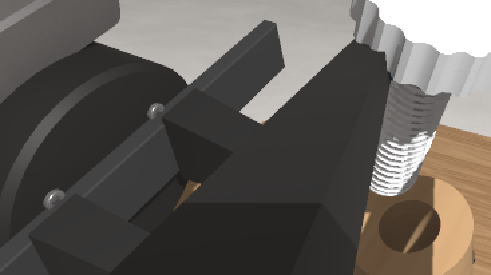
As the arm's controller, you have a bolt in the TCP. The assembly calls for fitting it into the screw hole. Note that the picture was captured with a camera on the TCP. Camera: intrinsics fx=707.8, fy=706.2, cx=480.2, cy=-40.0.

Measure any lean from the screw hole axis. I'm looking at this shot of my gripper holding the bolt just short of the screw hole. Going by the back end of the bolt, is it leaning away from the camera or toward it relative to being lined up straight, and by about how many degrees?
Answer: Toward the camera, 11°
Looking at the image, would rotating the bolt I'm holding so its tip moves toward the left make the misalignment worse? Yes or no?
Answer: Yes
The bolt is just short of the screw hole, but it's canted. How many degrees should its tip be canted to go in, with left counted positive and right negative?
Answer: -13°
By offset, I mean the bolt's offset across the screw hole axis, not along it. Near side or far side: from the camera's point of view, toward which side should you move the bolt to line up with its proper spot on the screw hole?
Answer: Near side
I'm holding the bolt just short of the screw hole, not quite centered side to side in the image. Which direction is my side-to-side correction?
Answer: Rightward.
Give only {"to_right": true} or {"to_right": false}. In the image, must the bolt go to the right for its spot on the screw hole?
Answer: {"to_right": true}
